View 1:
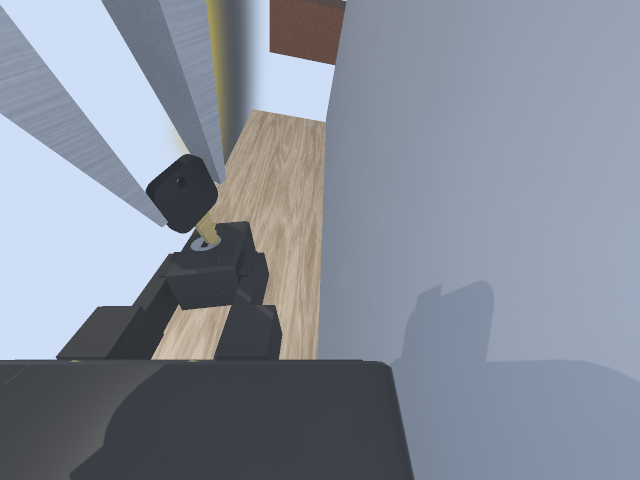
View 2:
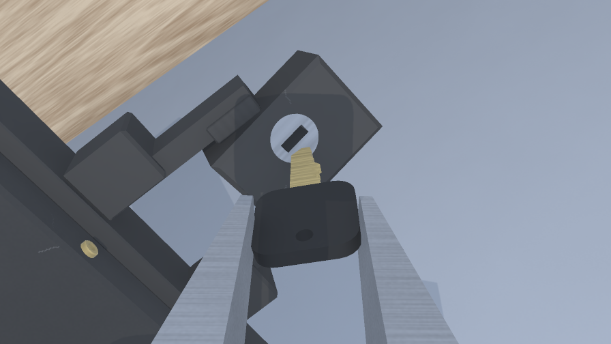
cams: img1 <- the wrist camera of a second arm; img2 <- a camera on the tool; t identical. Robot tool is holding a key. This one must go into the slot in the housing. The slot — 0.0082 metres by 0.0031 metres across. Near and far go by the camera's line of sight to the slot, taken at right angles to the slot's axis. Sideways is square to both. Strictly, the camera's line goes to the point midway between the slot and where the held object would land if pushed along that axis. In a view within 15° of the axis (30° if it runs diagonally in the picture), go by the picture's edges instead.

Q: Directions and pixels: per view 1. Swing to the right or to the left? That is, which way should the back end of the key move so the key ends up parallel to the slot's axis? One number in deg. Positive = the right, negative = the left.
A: 9
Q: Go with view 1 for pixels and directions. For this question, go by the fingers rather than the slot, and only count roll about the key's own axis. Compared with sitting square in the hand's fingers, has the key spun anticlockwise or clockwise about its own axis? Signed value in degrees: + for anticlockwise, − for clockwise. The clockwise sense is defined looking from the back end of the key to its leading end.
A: 11
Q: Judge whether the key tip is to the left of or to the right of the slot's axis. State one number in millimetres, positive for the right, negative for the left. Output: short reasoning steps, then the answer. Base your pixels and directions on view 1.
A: Leading end at (215, 240), slot at (206, 242)
Gap along the axis ≈ 0.9 mm
Pushed straight in, it lands at (216, 242)
Its miss has a component of 9.7 px to the right
Scale that way ≈ 2.22 px/mm
Offset = 9.7 / 2.22 = 4.4 mm
So: 4.4
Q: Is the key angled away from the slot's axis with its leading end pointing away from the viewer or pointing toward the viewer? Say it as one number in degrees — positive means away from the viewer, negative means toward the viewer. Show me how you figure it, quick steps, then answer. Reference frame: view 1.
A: If it were straight, the key would be seen about 61° from end-on
It's seen about 39° from end-on
Its back end leans 61 - 39 = 22° toward the viewer, so its leading end points away from the viewer
So: 22
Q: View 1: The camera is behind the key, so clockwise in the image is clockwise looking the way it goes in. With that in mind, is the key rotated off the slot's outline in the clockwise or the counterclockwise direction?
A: It's rotated off in the clockwise direction.
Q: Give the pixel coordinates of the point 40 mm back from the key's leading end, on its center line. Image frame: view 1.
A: (176, 178)
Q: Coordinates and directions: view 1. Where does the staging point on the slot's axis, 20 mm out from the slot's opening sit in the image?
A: (192, 205)
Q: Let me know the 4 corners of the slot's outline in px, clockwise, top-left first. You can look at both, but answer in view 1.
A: (205, 238), (211, 237), (206, 247), (200, 247)
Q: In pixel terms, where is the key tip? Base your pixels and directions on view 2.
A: (306, 151)
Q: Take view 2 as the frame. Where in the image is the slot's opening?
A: (294, 138)
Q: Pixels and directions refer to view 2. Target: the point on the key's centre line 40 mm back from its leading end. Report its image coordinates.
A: (306, 244)
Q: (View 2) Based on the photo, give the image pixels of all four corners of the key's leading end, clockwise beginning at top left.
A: (301, 148), (309, 146), (311, 155), (303, 156)
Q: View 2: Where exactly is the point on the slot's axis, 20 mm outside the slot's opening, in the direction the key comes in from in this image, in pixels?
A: (316, 155)
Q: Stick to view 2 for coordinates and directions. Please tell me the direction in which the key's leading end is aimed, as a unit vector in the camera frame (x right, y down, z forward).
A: [0.00, -0.54, 0.84]
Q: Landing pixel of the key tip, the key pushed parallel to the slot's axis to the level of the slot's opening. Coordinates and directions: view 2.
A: (305, 151)
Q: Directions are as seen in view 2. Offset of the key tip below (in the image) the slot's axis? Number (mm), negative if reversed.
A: 3.8
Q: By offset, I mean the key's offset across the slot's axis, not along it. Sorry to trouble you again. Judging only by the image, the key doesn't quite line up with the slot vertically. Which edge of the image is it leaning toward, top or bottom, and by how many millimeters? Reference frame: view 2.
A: Bottom, 3.8 mm
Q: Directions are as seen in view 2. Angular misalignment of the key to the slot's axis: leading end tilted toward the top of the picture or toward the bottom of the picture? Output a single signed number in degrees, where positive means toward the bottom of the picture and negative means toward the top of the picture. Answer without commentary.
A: -17
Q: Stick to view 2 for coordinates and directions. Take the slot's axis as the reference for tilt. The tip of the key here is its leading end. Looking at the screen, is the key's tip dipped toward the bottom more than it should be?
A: No
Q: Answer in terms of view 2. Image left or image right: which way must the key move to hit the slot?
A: Image left
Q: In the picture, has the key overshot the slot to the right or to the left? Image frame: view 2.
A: It has overshot to the right.
